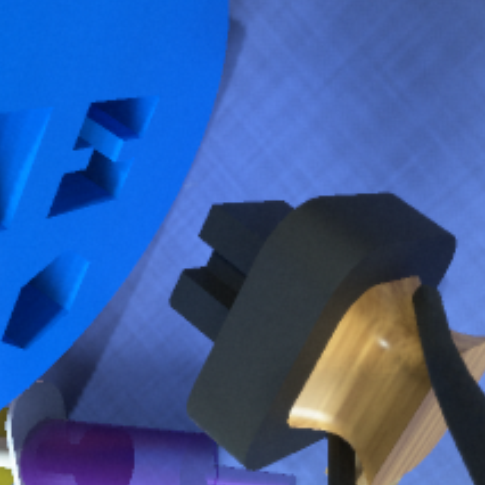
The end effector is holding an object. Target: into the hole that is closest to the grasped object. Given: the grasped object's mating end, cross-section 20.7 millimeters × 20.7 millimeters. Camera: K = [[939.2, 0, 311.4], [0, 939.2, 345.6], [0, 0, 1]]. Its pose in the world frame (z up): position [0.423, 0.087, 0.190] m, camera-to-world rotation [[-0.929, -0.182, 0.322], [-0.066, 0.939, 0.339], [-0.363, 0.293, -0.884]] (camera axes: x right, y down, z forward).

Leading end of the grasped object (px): (224, 248)
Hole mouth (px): (105, 154)
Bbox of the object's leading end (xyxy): [173, 200, 272, 298]
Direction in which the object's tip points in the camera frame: [-0.74, -0.58, 0.34]
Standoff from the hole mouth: 28.5 mm
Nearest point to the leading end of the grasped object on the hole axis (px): (230, 238)
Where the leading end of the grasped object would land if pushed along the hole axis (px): (100, 165)
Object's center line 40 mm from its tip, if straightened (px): (410, 373)
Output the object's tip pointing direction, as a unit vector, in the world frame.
[0.90, -0.38, -0.21]
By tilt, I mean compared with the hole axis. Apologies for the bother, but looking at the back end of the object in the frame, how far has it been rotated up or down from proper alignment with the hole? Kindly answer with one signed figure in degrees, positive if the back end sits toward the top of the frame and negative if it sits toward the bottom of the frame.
-3.6°
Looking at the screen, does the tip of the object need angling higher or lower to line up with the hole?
Lower
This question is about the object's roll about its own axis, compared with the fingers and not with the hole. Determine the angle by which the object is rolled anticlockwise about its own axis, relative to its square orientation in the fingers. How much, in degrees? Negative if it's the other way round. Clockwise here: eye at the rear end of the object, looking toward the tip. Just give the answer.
0.2
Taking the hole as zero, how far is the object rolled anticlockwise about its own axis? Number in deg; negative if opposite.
-1.0
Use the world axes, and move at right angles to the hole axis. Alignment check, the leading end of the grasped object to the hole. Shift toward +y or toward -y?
-y
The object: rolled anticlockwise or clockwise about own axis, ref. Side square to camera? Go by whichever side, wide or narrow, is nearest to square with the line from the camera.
Anticlockwise
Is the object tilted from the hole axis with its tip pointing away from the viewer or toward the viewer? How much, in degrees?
Away, 11.4°
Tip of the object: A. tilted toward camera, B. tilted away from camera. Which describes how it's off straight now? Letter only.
B
